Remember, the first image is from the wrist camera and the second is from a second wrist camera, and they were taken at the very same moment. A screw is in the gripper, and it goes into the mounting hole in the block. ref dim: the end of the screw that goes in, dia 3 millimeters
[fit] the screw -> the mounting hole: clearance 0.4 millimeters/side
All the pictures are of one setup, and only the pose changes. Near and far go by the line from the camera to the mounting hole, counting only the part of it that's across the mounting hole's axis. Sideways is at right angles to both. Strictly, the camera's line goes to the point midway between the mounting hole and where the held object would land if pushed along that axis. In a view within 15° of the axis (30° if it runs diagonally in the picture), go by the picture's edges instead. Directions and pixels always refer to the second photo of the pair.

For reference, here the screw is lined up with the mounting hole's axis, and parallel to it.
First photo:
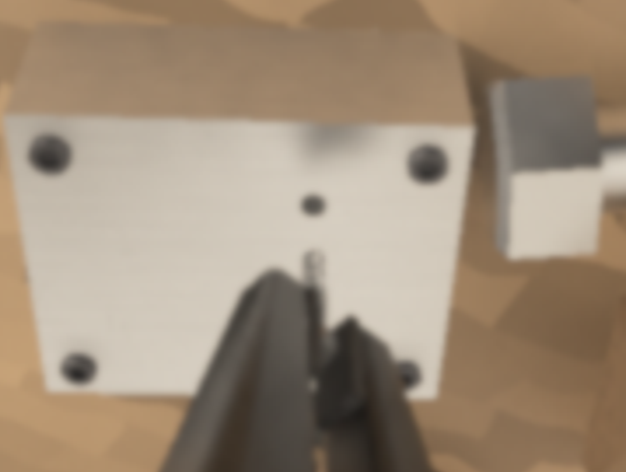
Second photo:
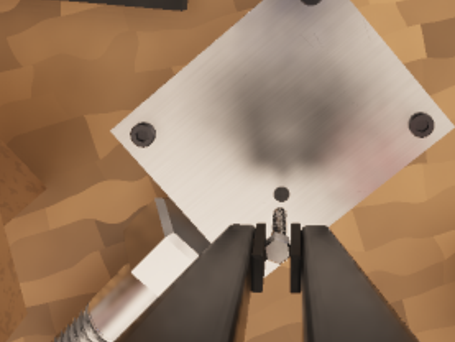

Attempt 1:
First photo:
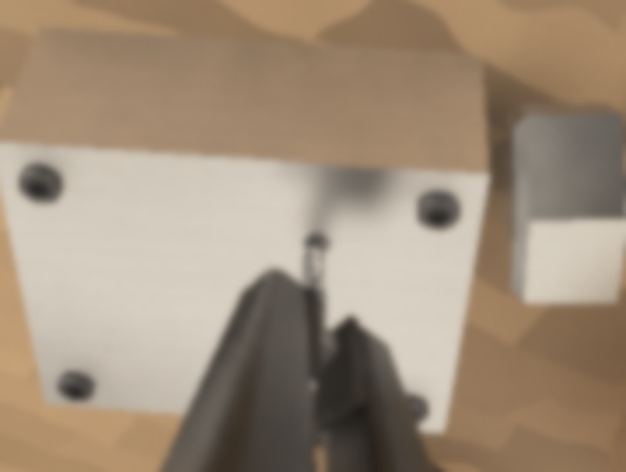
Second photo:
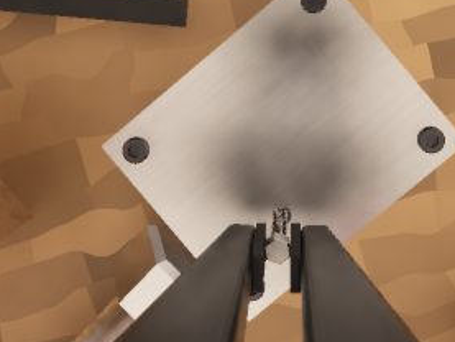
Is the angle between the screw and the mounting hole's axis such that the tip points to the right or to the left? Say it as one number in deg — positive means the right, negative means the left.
-1
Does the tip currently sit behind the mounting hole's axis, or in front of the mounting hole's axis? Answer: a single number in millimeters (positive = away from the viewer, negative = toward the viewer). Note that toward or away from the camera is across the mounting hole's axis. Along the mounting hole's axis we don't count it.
-1
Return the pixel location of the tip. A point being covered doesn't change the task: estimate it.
[280, 213]
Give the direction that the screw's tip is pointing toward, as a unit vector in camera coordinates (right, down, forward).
[0.03, -0.15, 0.99]

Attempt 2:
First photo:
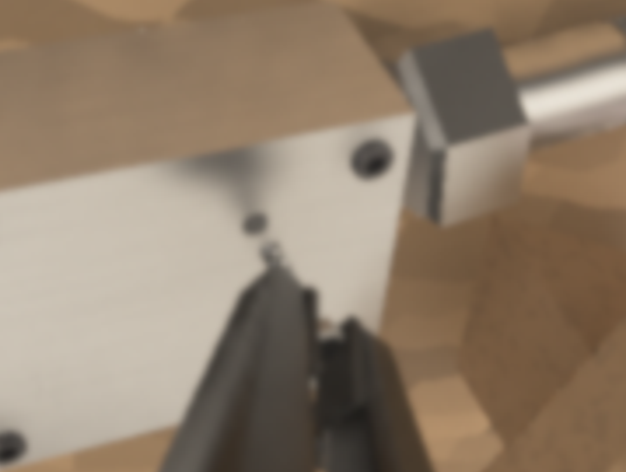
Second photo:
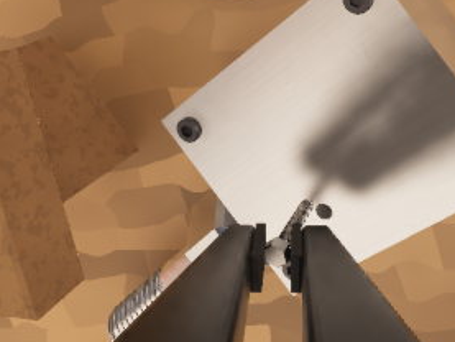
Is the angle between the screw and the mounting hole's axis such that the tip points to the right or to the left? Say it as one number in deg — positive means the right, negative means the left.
-2
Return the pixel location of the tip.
[307, 205]
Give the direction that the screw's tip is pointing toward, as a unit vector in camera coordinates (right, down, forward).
[0.37, -0.32, 0.87]
